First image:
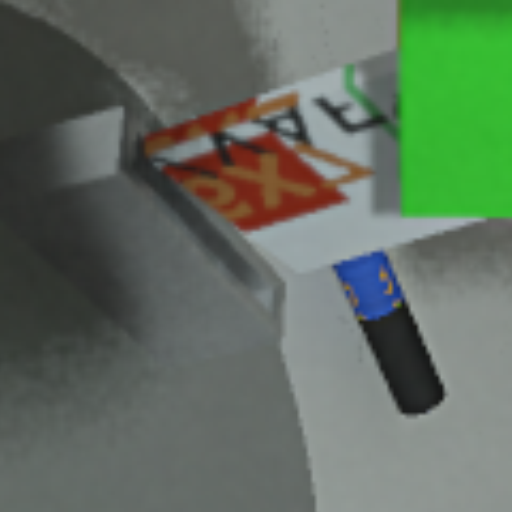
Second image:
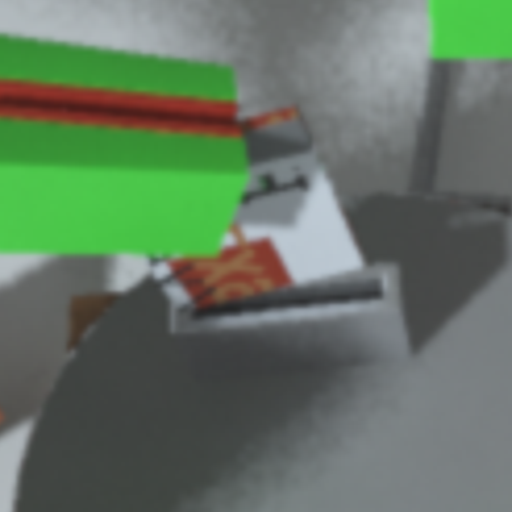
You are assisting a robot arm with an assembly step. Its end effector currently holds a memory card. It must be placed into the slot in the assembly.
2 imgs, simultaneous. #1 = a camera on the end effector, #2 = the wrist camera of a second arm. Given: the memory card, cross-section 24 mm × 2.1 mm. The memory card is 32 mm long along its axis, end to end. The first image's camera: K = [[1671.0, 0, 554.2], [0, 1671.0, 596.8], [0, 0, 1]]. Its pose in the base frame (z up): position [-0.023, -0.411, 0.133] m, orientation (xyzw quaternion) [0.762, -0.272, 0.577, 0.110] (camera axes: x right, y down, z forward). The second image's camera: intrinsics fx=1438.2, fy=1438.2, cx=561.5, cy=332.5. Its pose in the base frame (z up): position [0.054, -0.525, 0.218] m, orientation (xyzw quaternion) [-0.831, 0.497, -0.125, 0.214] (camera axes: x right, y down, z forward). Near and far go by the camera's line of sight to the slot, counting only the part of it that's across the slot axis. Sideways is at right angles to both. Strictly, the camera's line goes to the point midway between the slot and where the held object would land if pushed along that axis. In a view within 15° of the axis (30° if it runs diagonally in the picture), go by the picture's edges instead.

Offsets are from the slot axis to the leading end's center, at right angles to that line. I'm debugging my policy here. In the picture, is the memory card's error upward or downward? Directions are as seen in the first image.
Upward
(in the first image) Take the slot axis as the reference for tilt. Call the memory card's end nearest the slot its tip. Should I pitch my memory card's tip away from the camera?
No.
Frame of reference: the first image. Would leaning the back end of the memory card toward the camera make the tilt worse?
Yes
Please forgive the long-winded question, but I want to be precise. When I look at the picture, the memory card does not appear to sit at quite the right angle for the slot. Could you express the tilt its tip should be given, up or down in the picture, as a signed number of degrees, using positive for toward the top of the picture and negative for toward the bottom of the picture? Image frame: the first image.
+3°
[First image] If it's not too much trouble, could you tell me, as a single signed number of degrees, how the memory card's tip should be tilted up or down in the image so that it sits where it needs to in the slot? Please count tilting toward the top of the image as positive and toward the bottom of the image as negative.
+3°
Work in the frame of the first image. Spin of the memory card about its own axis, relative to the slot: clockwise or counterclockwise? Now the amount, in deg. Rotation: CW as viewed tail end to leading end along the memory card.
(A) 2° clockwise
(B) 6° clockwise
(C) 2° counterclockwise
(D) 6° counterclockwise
D
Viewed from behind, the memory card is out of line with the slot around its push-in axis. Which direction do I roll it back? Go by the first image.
Clockwise
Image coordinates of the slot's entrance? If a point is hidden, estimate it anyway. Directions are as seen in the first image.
[211, 231]
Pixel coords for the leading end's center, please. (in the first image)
[225, 209]
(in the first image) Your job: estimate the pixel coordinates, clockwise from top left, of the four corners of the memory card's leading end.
[143, 136], [296, 255], [297, 274], [142, 157]
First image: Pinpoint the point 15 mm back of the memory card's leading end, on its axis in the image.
[362, 166]
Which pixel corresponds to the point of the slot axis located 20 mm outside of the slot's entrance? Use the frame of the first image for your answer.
[404, 184]
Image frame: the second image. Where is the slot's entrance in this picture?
[286, 296]
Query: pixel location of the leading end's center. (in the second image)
[271, 283]
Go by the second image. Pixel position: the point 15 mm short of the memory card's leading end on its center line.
[236, 221]
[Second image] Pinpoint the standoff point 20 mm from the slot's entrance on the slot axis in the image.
[256, 210]
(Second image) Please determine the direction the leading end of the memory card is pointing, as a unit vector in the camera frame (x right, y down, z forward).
[0.10, 0.46, 0.88]
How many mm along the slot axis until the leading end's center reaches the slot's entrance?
2 mm
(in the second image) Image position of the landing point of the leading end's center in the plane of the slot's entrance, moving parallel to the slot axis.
[274, 291]
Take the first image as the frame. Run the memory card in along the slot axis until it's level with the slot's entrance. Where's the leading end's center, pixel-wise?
[204, 215]
